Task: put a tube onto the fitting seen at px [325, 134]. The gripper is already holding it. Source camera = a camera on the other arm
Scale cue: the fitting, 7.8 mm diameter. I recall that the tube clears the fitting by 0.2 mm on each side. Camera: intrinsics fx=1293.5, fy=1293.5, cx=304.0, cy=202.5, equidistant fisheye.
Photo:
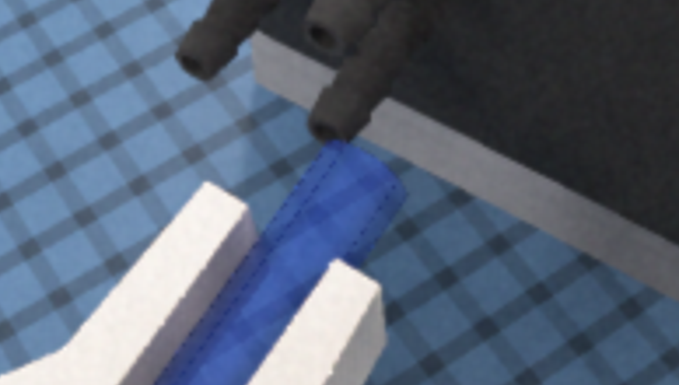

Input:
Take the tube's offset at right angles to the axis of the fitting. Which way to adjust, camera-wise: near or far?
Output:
Far.

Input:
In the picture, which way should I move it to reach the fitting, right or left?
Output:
left

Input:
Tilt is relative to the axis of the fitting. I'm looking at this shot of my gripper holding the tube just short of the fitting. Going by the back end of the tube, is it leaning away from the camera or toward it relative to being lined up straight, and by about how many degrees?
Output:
Away from the camera, 7.5°

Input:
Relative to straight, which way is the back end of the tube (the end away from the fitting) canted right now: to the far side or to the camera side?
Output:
Far side

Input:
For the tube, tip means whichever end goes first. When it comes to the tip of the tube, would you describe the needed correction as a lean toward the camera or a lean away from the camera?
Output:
Away
